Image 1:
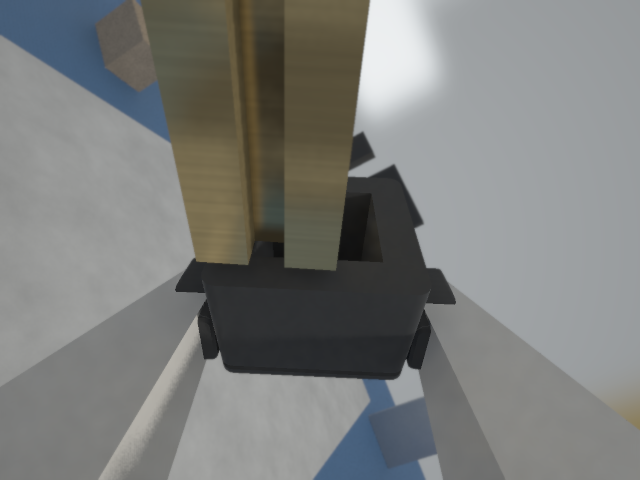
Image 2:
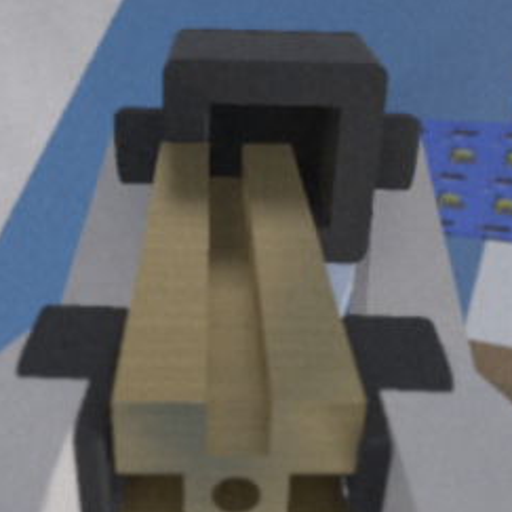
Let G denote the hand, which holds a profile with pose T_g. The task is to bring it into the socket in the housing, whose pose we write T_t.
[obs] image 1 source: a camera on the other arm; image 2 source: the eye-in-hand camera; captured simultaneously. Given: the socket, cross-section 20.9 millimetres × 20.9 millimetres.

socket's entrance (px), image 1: (319, 220)
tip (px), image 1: (275, 225)
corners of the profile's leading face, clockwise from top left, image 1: (228, 190), (334, 197), (335, 270), (196, 261)
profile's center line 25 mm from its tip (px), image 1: (271, 56)
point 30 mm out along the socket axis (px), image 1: (328, 27)
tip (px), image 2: (224, 203)
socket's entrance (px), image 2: (270, 168)
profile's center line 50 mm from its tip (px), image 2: (232, 399)
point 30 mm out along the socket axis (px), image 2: (281, 256)
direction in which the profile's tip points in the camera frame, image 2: [-0.02, -0.46, 0.89]
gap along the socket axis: 2.4 mm
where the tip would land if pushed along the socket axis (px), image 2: (224, 197)
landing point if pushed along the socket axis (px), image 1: (275, 236)
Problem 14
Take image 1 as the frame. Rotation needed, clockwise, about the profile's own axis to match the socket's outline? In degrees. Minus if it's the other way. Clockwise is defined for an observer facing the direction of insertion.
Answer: 0
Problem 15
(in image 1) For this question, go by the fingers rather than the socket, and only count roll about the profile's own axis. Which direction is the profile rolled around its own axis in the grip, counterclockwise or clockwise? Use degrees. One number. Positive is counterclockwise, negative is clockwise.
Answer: 0
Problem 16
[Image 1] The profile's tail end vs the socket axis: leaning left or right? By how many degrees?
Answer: right, 1°
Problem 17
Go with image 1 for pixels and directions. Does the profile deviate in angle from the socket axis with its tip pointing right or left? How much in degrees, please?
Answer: left, 1°
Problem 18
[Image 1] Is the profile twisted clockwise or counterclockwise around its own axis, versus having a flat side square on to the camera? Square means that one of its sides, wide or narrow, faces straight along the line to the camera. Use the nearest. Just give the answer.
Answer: clockwise
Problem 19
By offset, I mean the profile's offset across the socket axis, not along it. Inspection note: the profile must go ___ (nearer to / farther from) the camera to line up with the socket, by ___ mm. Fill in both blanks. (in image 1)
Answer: Farther from, 4.6 mm
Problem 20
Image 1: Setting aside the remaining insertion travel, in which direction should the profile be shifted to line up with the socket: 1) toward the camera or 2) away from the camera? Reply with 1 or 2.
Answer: 2
